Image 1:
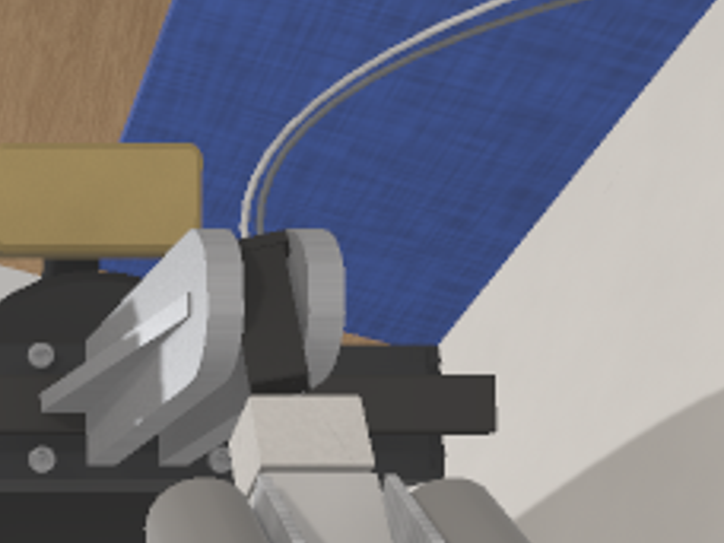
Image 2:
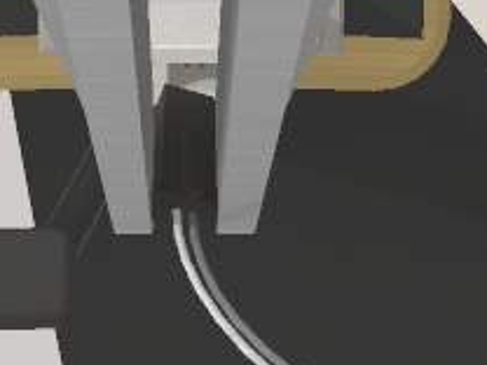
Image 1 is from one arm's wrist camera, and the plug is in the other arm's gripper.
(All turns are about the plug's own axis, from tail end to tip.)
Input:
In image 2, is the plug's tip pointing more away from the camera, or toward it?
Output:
Away
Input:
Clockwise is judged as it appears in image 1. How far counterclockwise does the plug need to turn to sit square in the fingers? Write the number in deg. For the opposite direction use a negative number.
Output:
-19
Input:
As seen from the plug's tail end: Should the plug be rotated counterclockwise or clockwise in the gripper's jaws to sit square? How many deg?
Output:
Counterclockwise, 19°
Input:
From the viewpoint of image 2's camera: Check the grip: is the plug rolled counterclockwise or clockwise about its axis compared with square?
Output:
Clockwise
